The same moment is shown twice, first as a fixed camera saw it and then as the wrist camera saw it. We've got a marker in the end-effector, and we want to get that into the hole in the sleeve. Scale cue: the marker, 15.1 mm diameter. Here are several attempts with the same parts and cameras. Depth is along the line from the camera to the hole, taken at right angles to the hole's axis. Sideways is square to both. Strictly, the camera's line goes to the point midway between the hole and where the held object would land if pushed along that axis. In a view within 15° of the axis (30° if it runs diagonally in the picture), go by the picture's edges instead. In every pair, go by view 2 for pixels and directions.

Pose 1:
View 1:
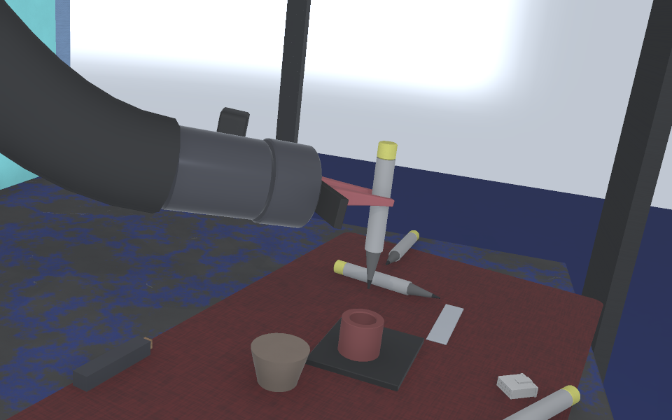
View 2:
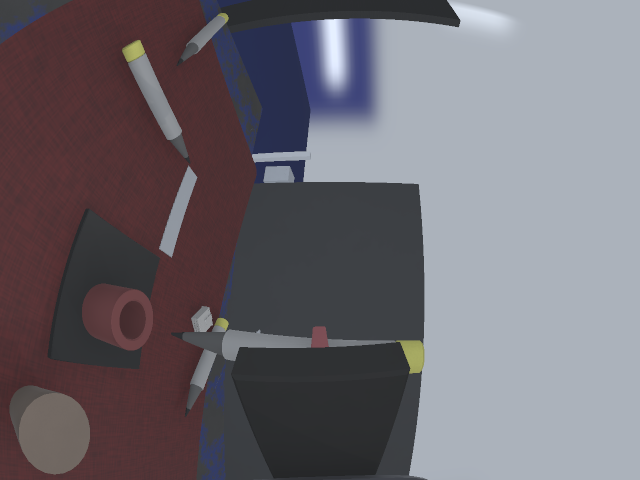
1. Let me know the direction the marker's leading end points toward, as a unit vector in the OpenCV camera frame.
[-0.99, -0.02, 0.13]

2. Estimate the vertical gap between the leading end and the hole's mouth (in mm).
29

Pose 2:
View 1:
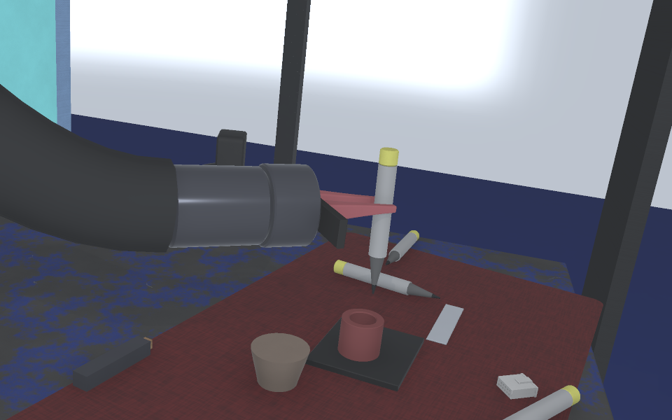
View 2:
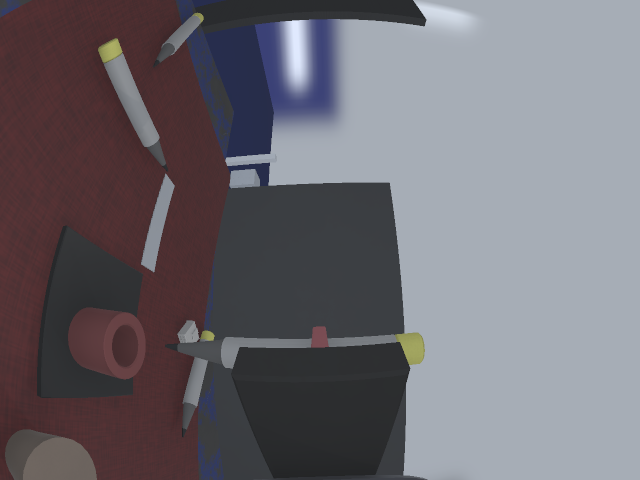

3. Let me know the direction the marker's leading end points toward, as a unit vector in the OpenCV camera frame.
[-1.00, 0.04, 0.03]

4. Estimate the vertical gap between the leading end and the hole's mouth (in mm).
23

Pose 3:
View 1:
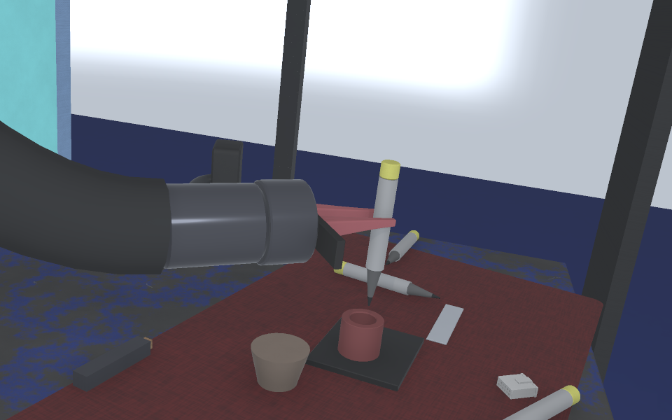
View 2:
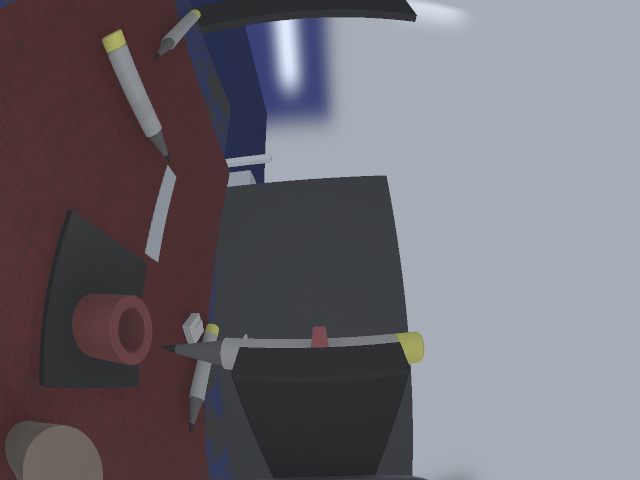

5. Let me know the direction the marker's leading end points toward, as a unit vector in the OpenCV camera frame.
[-1.00, 0.03, -0.01]

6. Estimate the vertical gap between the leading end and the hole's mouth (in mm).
16

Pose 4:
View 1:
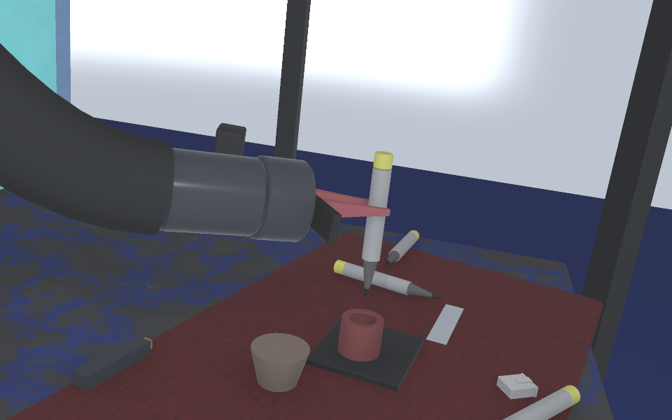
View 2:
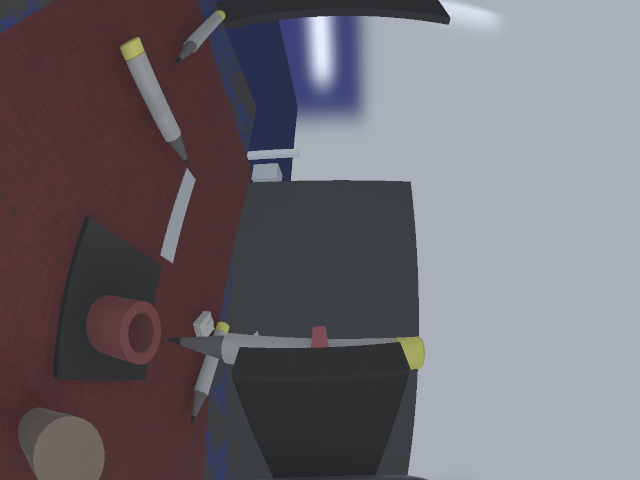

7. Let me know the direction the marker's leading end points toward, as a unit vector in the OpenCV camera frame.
[-1.00, 0.01, 0.09]

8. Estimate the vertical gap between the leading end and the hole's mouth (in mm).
19

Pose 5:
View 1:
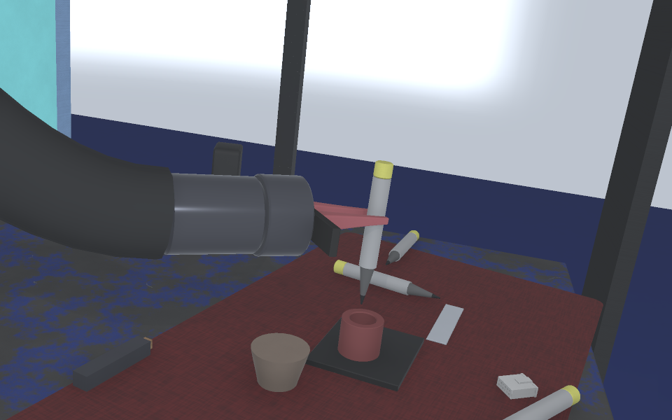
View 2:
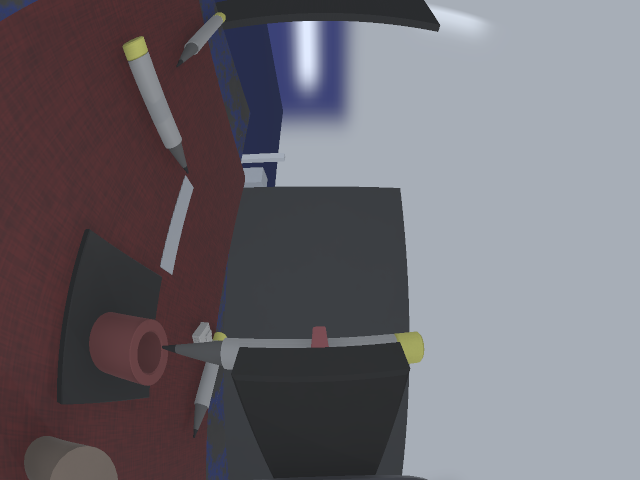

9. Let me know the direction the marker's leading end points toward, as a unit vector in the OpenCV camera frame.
[-1.00, 0.03, -0.01]

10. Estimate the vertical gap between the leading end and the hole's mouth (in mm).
10

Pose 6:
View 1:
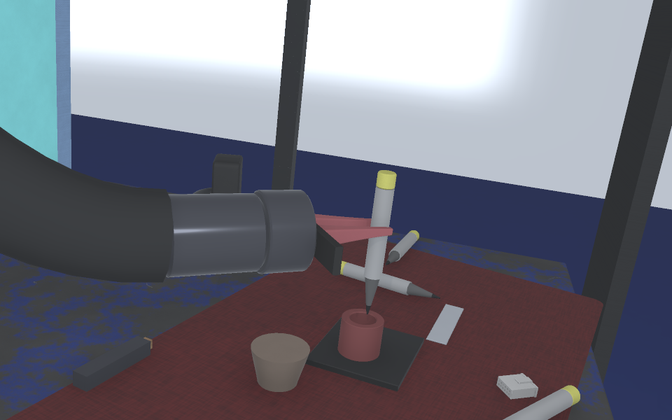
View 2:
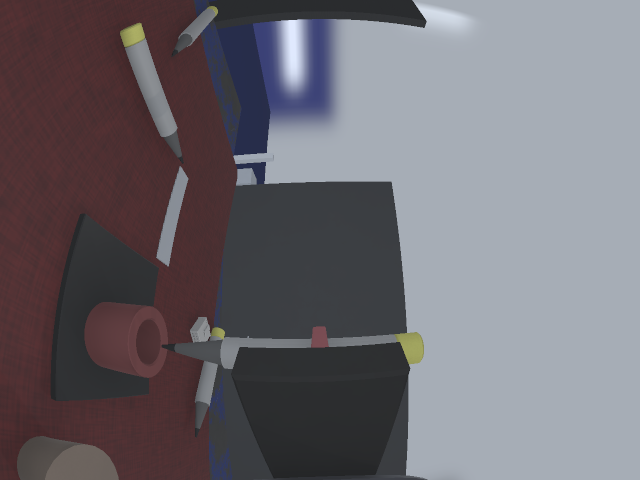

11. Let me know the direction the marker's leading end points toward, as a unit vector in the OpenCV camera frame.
[-1.00, 0.02, -0.02]

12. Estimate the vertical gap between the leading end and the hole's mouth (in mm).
5
